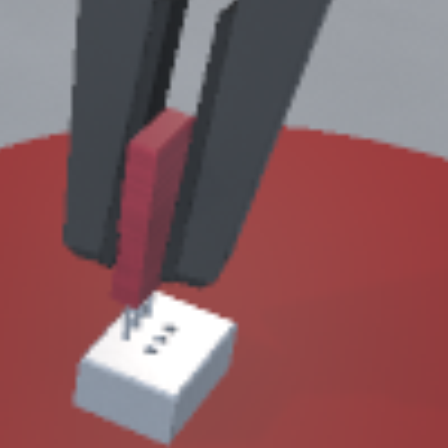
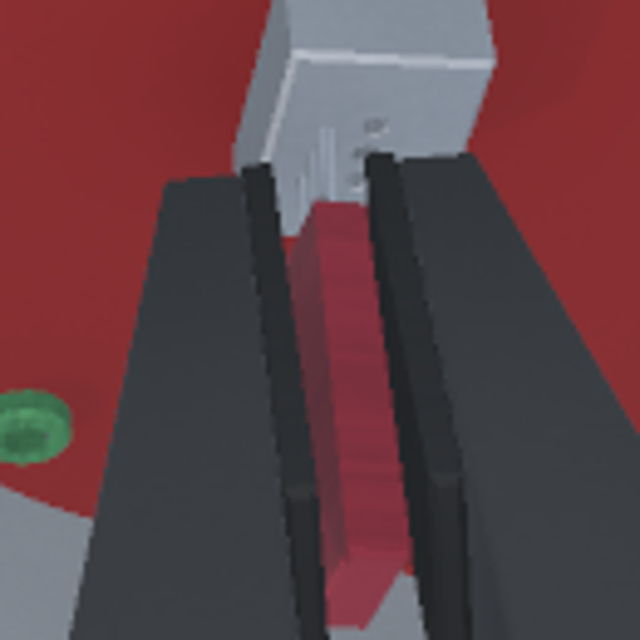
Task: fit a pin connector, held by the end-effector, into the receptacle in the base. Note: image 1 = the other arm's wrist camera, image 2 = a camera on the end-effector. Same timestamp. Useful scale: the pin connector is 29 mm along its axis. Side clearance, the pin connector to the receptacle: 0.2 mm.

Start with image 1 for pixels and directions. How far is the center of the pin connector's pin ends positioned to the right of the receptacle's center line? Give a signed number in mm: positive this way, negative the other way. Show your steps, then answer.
Tip at [136, 326], receptacle at [160, 339]
Gap along the axis ≈ 0.4 mm
Pushed straight in, it lands at [136, 328]
Its miss has a component of 25.6 px left
Scale that way ≈ 8.6 px/mm
Offset = 25.6 / 8.6 = 3.0 mm
So: -3.0
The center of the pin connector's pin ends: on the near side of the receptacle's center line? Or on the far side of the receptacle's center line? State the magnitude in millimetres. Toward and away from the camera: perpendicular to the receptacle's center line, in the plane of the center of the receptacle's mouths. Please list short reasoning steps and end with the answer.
Image 1: tip at [136, 326], receptacle at [160, 339]
Image 2: tip at [315, 155], receptacle at [365, 154]
Let g be the gap along the axis, d the offset away from image 1's camera, and s the offset to the right in image 1
s ≈ -3.0 mm
In image 1 it looks 1.0 mm out along the axis: 0.8 g + 0.6 d = 1.0
In image 2 it looks -0.4 mm out along the axis: 0.78 g - 0.63 d - 0.03 s = -0.4
Solving: g = 0.3 mm, d = 1.2 mm
So: 1.2 mm to the far side
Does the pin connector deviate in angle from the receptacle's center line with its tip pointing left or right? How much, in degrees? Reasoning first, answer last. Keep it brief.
Tip at [136, 326]
20 mm back along its center line: [154, 192]
If it were straight, that would be at [160, 186]
The difference has a component of 5.1 px left
At about 8.97 px/mm, that's 5.1 / 8.97 = 0.6 mm
Its back end leans asin(0.6 / 20) = 2° that way, so its tip points right
So: 2° right
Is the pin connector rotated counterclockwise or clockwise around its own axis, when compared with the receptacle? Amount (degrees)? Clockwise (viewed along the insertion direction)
4° clockwise
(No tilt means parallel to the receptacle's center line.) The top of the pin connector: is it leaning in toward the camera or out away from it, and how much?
In toward the camera, 4 degrees
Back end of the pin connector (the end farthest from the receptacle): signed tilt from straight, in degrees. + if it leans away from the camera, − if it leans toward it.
-4°
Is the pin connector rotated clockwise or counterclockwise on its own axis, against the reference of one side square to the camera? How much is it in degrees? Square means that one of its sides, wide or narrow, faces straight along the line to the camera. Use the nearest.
Unclear from this view: probably between 37° clockwise and 3° clockwise. A closer look or another angle would help.
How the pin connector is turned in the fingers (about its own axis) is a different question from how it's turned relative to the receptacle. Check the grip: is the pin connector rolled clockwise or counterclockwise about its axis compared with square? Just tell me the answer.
Clockwise
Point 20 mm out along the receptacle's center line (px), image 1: [185, 199]
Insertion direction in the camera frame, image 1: [-0.07, 0.84, 0.54]
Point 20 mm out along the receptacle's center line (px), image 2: [405, 432]
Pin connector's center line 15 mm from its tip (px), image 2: [336, 371]
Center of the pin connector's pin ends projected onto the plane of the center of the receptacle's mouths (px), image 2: [314, 150]
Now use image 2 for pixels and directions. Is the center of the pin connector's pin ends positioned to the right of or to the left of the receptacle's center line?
Left
